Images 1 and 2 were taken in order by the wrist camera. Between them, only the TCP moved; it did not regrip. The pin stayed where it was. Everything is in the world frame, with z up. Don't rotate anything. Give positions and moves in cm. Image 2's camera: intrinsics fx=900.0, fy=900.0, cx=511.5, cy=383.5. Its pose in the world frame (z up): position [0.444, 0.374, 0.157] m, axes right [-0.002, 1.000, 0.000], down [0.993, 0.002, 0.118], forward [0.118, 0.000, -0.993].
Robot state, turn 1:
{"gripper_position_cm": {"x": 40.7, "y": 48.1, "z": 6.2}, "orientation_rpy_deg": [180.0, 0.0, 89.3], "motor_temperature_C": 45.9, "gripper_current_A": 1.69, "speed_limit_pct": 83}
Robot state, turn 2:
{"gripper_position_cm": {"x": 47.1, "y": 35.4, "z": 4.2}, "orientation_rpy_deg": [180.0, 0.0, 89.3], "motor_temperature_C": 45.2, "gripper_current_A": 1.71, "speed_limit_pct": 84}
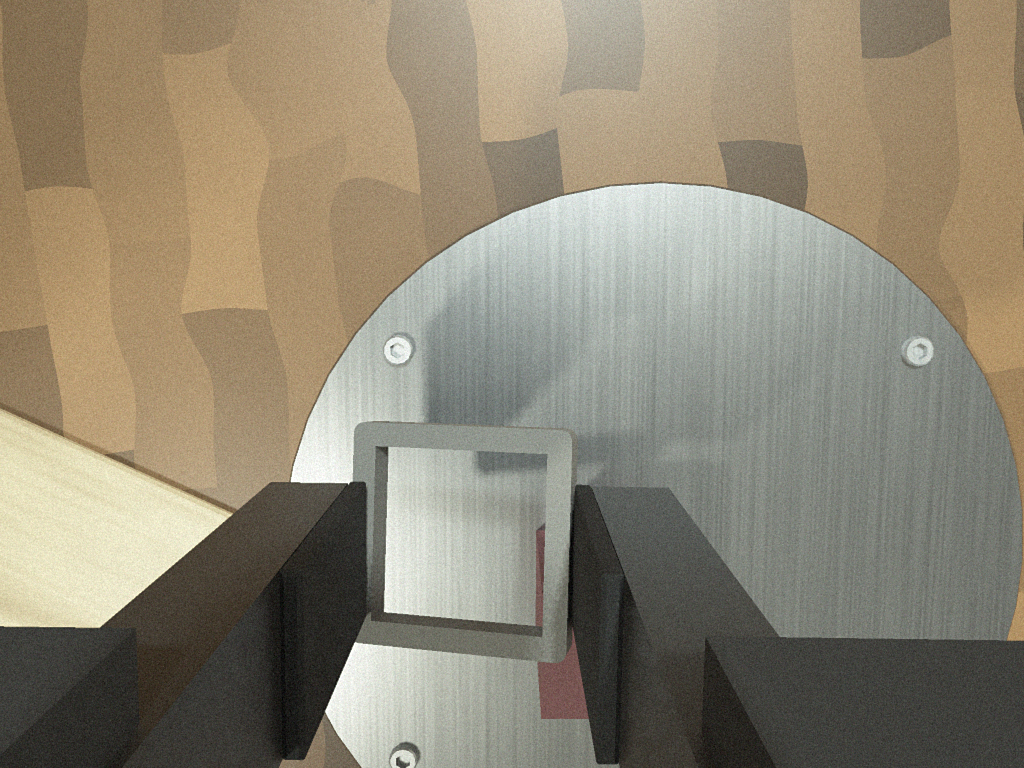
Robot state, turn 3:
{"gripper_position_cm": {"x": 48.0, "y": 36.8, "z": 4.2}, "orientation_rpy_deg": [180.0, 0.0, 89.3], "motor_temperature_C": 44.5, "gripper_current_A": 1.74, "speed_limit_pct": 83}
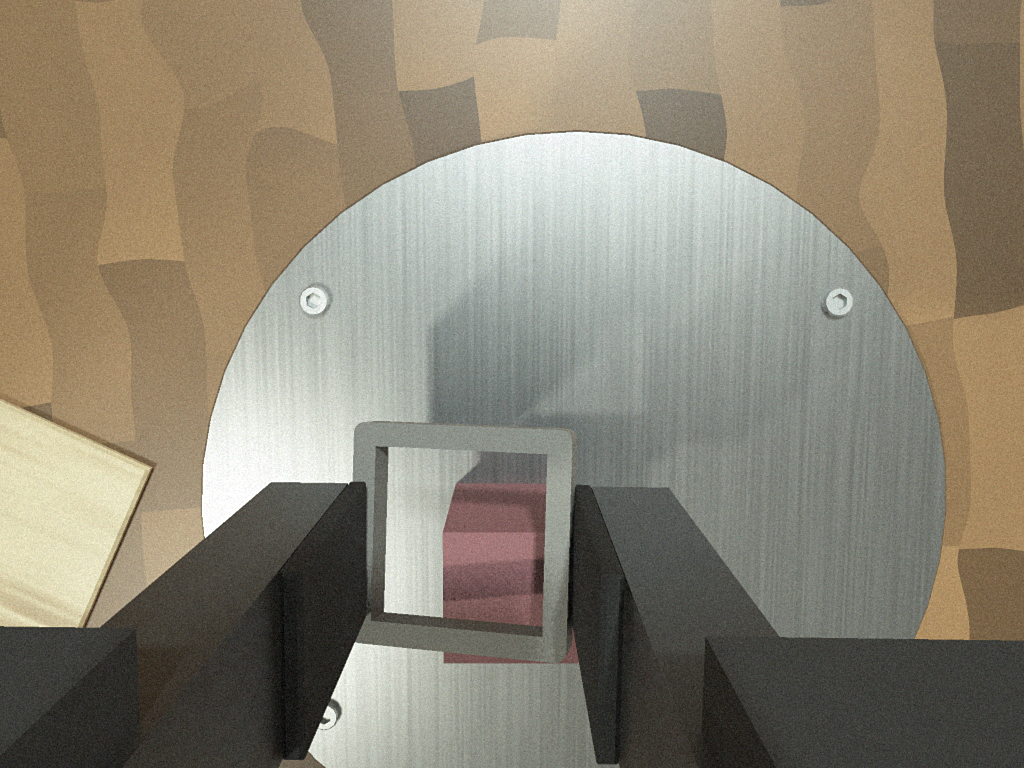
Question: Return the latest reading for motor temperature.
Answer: 44.5 C
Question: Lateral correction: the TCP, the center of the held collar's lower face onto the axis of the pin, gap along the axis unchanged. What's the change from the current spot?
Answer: {"x": 1.1, "y": 0.6, "z": 0.0}
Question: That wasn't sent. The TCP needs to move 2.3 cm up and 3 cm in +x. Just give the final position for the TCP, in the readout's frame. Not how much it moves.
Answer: {"x": 51.0, "y": 36.8, "z": 6.5}
